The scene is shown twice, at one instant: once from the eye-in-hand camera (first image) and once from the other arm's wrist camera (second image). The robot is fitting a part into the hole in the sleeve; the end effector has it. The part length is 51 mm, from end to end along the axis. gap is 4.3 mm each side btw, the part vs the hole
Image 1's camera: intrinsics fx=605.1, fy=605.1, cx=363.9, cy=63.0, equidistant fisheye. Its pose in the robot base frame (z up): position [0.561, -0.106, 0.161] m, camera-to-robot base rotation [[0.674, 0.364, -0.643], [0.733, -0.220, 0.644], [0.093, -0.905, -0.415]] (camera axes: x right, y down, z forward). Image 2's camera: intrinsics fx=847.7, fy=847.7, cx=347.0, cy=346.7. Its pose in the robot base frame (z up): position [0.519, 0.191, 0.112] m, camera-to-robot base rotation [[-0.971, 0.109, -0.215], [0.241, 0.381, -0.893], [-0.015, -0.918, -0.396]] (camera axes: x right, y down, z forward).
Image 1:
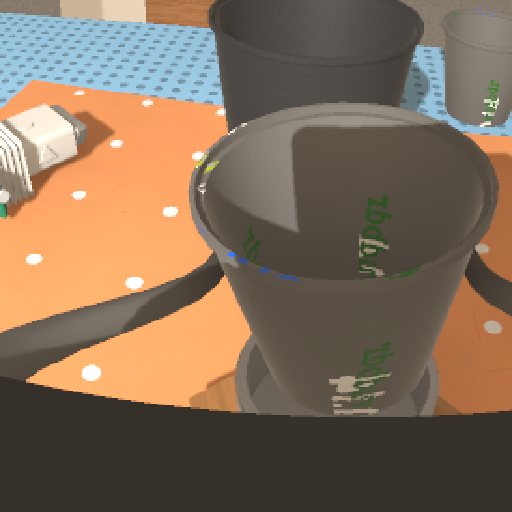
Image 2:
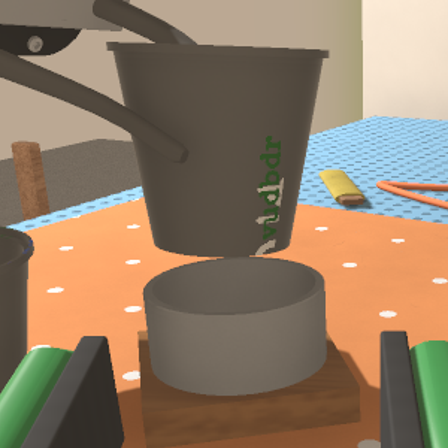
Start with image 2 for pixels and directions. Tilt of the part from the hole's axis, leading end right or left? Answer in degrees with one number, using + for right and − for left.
-3
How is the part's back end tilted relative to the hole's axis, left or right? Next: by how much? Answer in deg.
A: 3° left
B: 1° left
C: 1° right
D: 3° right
D
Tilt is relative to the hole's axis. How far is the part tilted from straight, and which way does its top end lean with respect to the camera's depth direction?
4 degrees, top end away from the camera
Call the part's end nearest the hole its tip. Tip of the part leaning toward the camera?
Yes
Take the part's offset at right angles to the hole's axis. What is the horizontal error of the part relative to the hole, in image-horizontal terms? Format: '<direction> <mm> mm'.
left 2.5 mm
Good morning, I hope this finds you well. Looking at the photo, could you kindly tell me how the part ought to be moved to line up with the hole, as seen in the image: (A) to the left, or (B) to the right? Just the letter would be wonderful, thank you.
B
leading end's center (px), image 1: (347, 351)
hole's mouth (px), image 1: (338, 373)
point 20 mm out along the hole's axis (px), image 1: (344, 323)
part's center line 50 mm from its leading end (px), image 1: (343, 181)
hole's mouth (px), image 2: (234, 283)
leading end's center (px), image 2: (222, 242)
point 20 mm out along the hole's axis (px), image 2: (229, 214)
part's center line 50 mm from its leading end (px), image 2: (220, 52)
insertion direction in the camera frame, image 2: [0.02, 0.92, 0.40]
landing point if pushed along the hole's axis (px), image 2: (225, 283)
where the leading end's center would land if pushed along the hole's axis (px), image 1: (344, 379)
